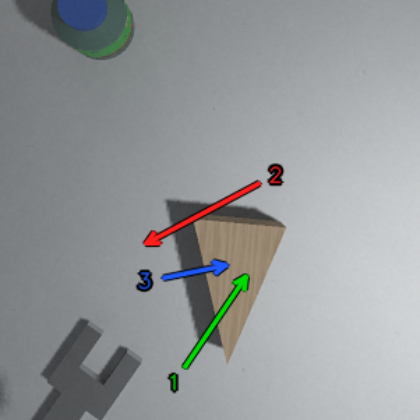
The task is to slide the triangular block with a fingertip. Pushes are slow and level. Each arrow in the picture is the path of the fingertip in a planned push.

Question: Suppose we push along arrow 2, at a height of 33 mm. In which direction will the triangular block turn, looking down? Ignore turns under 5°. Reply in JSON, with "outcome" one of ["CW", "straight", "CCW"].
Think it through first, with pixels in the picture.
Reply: The push goes from [258, 183] to [146, 243].
In the picture, it goes mostly left.
The center of mass is at [234, 265].
The push's line passes above the center of mass.
Pushing left, above the center of mass, turns it counterclockwise.
Answer: {"outcome": "CCW"}
